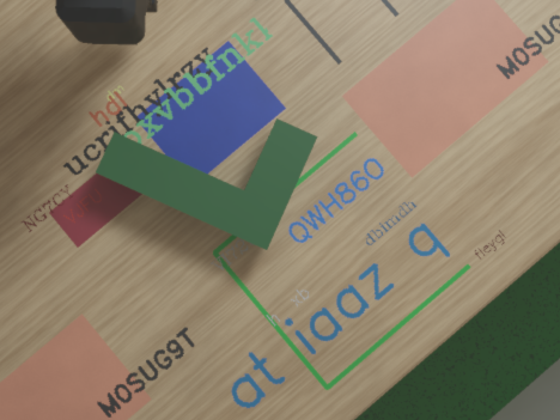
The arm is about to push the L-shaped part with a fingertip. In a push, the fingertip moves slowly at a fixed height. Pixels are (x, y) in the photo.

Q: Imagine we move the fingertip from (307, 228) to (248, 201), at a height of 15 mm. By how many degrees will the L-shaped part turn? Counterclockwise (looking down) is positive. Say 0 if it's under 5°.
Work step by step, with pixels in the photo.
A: In the photo, it goes mostly left.
The center of mass is at (217, 183).
The push's line passes through the center of mass.
Pushing left, through the center of mass, slides it with almost no turn.
Answer: 0
